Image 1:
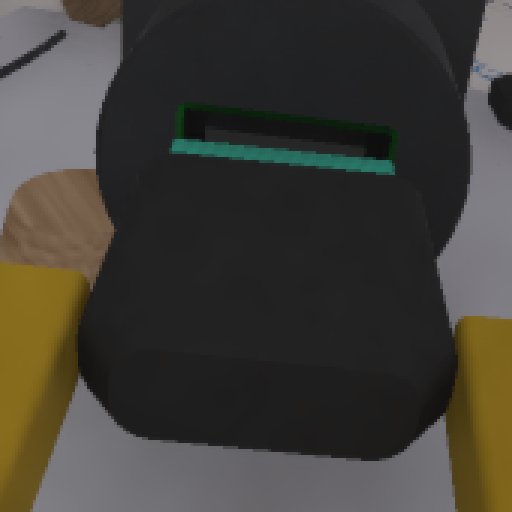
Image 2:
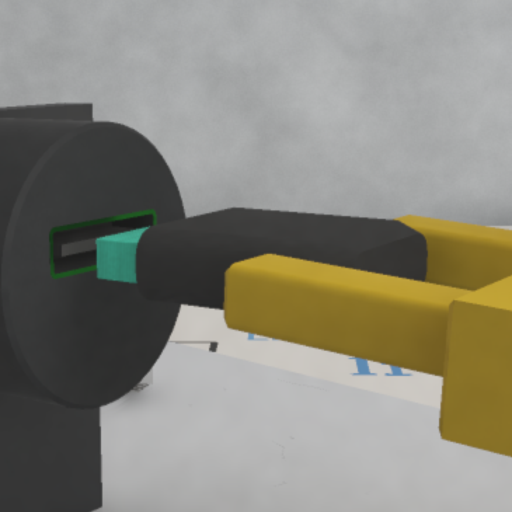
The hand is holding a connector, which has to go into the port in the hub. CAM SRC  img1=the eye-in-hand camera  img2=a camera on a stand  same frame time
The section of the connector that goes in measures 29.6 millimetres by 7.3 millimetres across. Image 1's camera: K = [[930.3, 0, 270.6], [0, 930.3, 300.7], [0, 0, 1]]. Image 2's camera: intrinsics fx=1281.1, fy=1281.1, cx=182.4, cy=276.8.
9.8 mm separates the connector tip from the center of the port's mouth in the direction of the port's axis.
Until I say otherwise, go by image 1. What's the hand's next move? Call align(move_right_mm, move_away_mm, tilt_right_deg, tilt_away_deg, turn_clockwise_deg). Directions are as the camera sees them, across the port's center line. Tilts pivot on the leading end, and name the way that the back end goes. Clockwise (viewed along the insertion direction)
align(0.1, 0.1, -1, 0, 1)
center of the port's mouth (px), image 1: (284, 146)
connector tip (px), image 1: (280, 173)
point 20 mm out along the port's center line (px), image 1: (277, 206)
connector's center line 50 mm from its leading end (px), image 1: (264, 400)
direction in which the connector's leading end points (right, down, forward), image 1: [0.04, -0.53, 0.85]
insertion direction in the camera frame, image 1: [0.06, -0.53, 0.85]
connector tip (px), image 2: (145, 246)
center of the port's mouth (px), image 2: (105, 242)
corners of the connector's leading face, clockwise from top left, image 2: (95, 238), (189, 217), (190, 253), (96, 278)
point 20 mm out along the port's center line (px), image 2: (189, 251)
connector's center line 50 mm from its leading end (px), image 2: (386, 271)
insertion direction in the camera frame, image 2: [-0.81, -0.10, 0.58]
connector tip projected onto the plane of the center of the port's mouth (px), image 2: (105, 242)
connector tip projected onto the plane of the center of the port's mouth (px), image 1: (283, 145)
